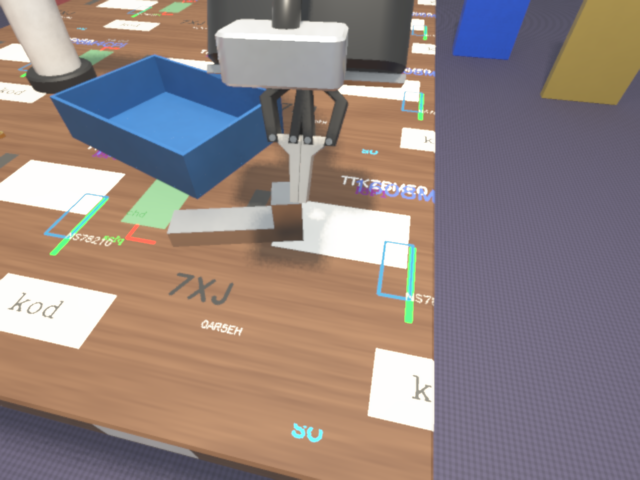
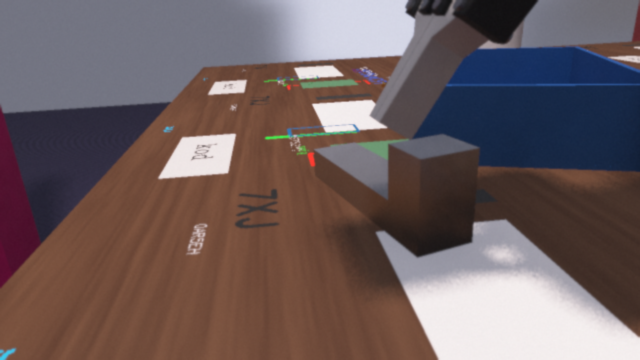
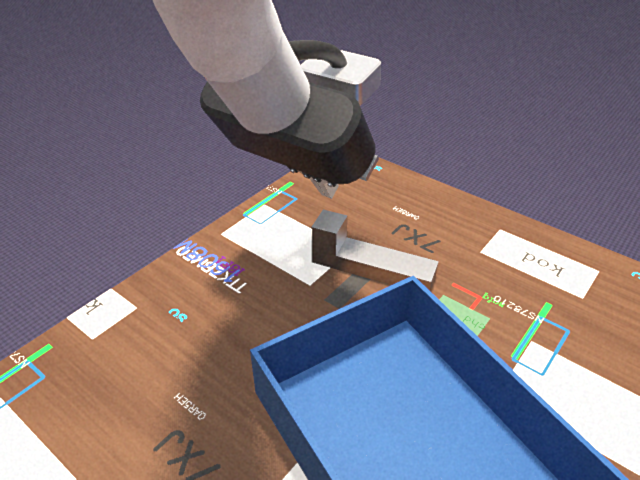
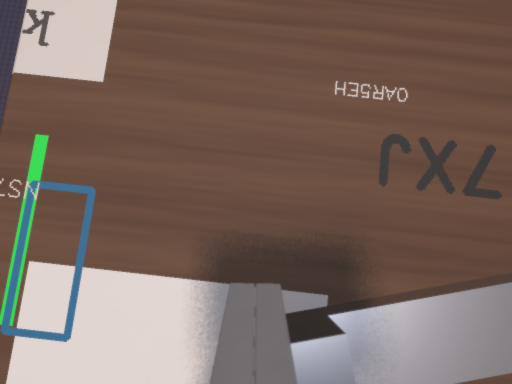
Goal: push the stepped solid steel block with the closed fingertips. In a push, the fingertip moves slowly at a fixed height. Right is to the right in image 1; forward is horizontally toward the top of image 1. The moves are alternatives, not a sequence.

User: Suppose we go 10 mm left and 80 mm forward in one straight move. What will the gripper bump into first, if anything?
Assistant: Nothing

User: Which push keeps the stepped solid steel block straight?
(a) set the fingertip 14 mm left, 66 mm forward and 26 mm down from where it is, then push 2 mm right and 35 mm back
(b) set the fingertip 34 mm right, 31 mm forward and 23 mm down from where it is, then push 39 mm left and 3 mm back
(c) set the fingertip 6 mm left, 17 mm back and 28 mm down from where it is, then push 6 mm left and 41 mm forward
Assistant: (b)

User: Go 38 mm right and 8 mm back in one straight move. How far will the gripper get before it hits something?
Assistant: All the way
